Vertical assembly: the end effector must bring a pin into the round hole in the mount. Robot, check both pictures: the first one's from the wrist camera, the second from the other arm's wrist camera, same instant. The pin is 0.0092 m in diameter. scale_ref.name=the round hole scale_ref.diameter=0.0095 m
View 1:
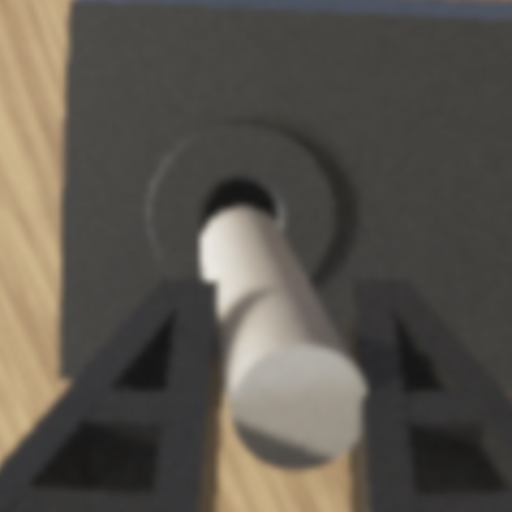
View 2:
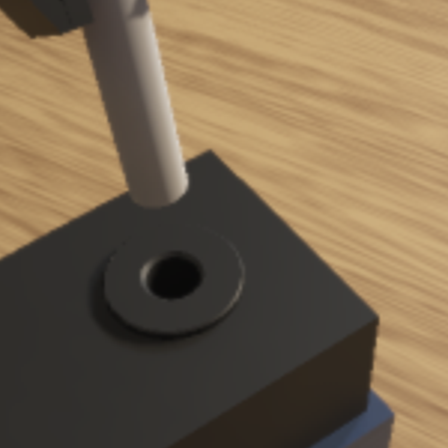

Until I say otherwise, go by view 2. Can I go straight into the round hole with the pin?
No. Tilt the pin's back end 4° right, pivoting on its tip. Then slide it straight in.
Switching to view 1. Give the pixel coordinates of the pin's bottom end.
(243, 249)
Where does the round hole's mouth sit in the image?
(242, 216)
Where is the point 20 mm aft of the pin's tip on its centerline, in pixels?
(259, 296)
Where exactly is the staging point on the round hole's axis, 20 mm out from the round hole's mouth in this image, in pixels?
(242, 245)
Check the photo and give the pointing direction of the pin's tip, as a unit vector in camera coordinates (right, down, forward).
[-0.13, -0.01, 0.99]
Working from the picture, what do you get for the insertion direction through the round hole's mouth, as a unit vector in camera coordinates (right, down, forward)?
[-0.06, 0.02, 1.00]
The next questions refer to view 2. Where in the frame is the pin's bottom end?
(158, 185)
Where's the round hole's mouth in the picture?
(172, 275)
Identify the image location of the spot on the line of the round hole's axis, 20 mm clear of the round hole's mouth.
(160, 193)
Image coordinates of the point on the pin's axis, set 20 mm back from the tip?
(132, 88)
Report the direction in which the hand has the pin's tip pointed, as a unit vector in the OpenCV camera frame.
[0.07, 0.52, 0.85]
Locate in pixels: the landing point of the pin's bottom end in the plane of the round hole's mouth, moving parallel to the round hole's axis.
(171, 275)
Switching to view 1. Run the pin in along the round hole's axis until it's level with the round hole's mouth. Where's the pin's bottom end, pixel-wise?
(243, 217)
